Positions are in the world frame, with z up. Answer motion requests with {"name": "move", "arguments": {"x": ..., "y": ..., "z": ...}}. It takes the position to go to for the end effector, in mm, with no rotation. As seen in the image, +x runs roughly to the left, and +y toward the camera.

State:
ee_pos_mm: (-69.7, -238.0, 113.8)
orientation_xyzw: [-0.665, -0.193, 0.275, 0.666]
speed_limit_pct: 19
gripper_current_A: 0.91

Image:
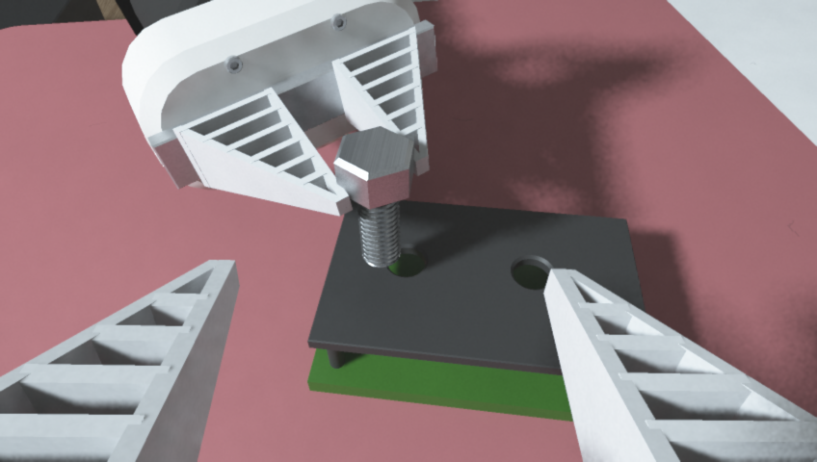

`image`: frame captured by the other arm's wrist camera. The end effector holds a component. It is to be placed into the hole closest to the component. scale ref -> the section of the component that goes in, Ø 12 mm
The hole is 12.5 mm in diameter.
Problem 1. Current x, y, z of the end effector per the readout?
(-69.7, -238.0, 113.8)

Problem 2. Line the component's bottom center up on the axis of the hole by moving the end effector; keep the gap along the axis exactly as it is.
{"name": "move", "arguments": {"x": -76.6, "y": -244.3, "z": 113.8}}
